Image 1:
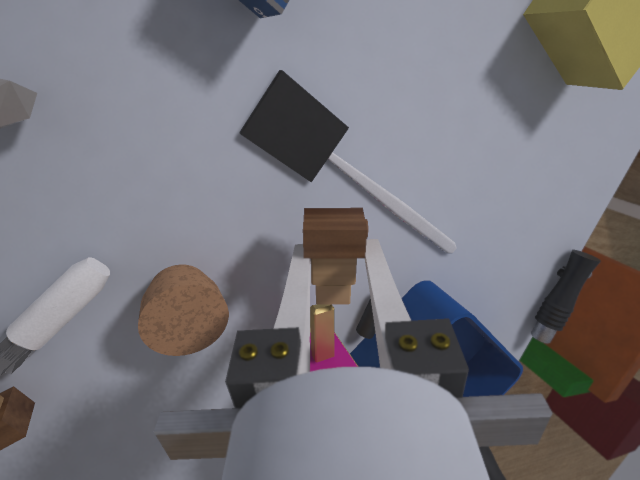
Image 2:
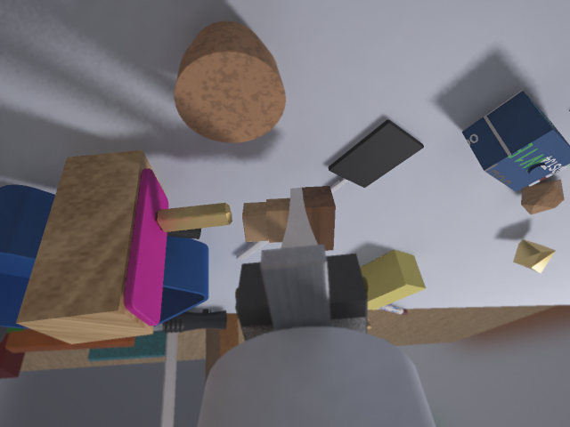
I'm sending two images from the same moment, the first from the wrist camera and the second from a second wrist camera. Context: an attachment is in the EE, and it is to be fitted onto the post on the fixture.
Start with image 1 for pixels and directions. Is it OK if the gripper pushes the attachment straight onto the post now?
No. Tilt the attachment's tail end 4° away from the viewer, pivoting on its leading end. Turn it 23° anticlockwise, as seen from its tail end. Move the attachment 5.2 mm to the left and 1.0 mm away from the viewer. Then guide it straight on.
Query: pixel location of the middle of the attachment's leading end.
x=332, y=296
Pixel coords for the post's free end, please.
x=321, y=305
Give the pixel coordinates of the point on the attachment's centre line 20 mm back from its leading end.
x=333, y=261
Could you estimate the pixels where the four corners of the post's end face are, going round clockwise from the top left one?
x=311, y=305, x=328, y=300, x=331, y=305, x=315, y=310
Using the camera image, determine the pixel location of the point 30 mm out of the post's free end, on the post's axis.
x=320, y=249
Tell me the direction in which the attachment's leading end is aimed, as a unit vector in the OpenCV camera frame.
[0.00, 0.84, 0.54]
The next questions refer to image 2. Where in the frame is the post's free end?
x=230, y=213
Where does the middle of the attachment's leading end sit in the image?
x=244, y=222
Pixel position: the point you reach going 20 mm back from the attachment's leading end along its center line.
x=287, y=220
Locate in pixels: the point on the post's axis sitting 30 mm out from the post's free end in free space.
x=294, y=206
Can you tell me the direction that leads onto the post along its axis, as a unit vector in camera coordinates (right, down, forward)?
[-0.99, 0.11, -0.05]
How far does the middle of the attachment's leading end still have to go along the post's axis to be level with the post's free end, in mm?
5.7 mm
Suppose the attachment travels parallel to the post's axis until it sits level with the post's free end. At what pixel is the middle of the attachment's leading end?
x=232, y=223
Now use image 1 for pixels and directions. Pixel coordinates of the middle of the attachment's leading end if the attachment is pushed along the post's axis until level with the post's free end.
x=332, y=306
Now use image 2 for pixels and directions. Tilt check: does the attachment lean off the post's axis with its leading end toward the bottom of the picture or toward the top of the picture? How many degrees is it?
Up, 3°
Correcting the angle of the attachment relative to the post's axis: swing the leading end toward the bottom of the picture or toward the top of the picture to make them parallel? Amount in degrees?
Down, 3°
